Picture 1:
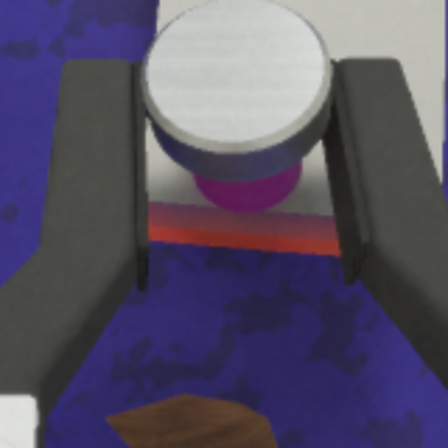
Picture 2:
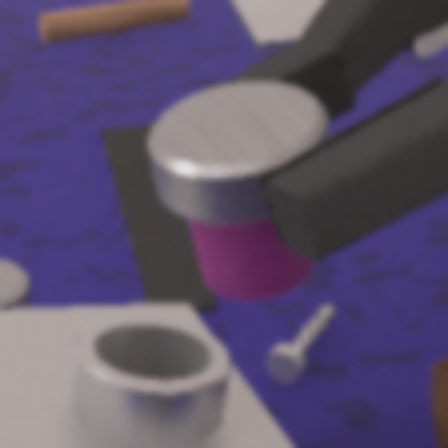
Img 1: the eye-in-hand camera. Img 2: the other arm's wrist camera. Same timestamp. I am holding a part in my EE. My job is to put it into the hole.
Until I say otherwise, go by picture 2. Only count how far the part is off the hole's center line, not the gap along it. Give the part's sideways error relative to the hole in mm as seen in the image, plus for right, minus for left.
+13.5 mm
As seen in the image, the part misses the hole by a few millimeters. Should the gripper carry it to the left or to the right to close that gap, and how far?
To the left, 13.5 mm
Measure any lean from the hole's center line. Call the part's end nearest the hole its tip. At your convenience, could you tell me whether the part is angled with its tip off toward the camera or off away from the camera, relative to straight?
Away
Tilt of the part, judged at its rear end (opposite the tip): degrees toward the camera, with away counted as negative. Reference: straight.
13°
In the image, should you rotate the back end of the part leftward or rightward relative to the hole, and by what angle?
Rightward, 15°
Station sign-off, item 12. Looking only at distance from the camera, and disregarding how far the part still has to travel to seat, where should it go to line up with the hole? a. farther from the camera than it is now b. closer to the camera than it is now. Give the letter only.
b
